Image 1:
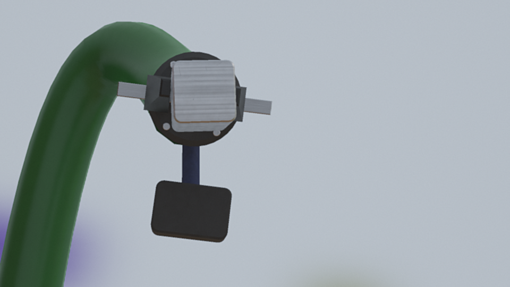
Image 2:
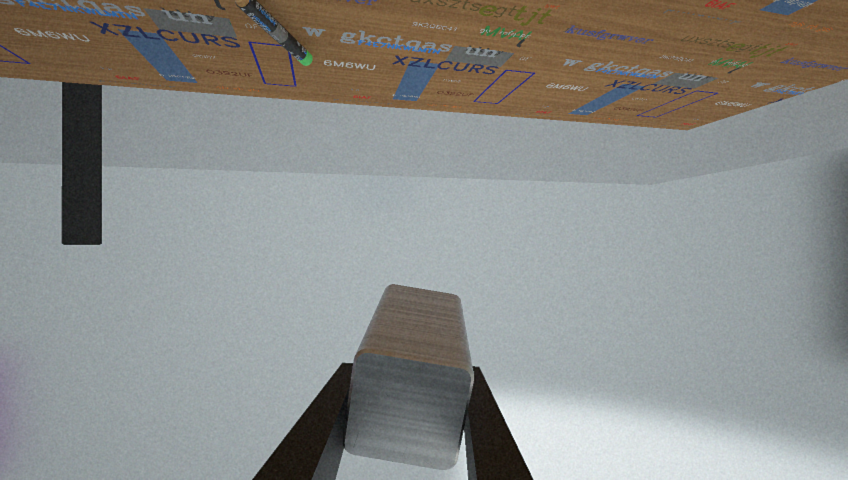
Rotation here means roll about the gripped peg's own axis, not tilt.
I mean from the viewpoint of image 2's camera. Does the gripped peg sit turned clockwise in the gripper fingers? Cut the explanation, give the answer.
yes
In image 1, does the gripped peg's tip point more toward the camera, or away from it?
toward
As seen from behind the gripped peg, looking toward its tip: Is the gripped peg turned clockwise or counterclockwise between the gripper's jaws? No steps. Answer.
clockwise
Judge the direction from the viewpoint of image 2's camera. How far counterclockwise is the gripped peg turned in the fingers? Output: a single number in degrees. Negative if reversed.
-9
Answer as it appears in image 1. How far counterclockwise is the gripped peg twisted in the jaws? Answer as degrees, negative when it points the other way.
9
